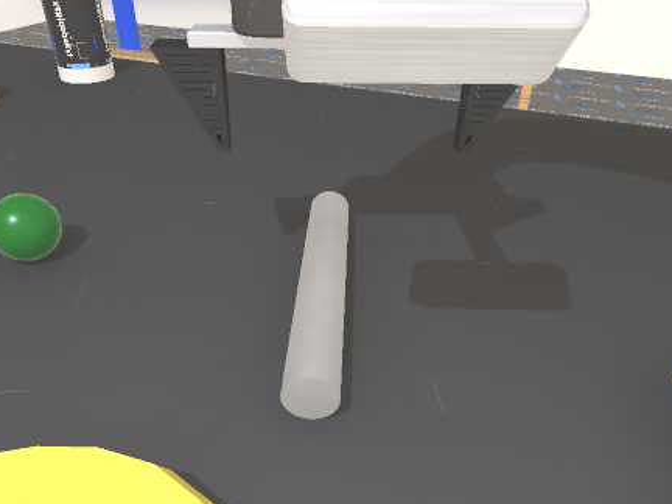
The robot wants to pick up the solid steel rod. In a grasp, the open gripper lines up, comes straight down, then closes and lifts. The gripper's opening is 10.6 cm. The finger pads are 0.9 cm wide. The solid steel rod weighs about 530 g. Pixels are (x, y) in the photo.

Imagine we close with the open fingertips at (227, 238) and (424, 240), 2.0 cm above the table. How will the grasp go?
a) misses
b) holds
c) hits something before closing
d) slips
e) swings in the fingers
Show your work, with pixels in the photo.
Way in: clear.
The fingers overlap it by 0.4 cm from their tips.
They meet a corner or a slope.
That's too steep for friction to hold.
Answer: d
